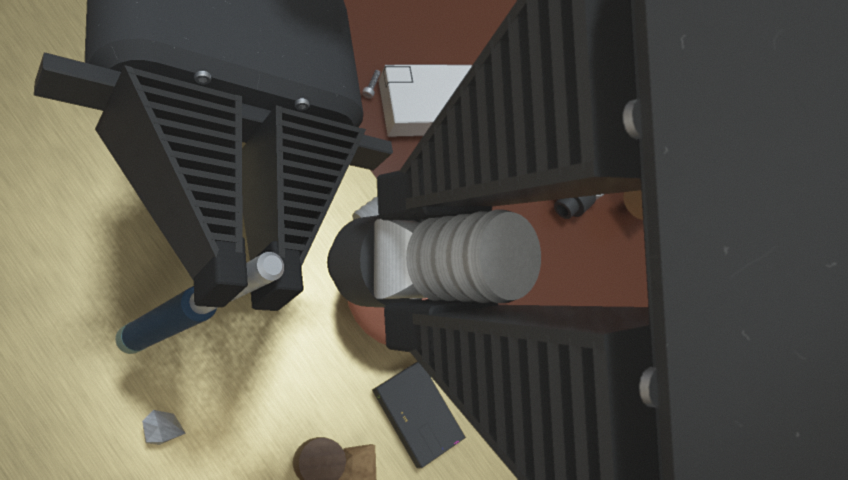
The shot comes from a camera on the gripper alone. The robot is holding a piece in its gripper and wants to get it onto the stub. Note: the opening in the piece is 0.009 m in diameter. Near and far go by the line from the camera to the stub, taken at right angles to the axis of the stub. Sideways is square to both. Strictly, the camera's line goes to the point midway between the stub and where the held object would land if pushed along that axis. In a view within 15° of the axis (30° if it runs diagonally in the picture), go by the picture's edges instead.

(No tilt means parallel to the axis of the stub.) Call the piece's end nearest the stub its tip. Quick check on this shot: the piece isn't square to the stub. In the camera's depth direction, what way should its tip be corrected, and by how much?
Toward the camera, 5.1°
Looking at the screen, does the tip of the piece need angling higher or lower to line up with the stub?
Lower
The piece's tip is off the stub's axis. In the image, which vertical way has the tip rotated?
Up
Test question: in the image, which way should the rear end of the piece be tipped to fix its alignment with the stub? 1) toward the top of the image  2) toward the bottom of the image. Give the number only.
1
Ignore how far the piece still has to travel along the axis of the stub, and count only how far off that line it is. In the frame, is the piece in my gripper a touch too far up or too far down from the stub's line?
down
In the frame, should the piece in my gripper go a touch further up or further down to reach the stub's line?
up
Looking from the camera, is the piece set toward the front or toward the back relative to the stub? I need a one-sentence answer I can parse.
It is set toward the back.
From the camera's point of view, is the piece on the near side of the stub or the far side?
The far side.
